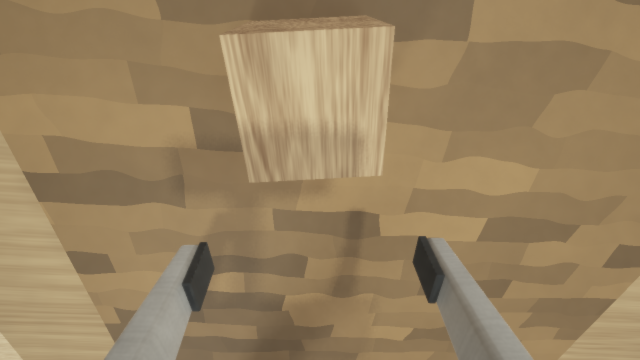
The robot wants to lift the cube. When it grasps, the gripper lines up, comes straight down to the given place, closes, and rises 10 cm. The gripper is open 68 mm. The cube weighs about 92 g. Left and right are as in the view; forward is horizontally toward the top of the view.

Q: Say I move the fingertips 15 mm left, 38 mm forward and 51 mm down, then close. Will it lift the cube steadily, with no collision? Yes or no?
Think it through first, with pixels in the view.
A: Open fingertips: (190, 95) and (356, 93)
Their height above the table: 32 mm
Way in: a finger hits the cube at (365, 125).
Answer: No

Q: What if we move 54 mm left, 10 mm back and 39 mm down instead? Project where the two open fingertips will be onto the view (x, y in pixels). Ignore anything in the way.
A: (119, 209) and (269, 205)

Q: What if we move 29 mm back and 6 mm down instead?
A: (230, 294) and (397, 289)

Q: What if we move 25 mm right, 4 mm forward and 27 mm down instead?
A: (290, 194) and (456, 190)
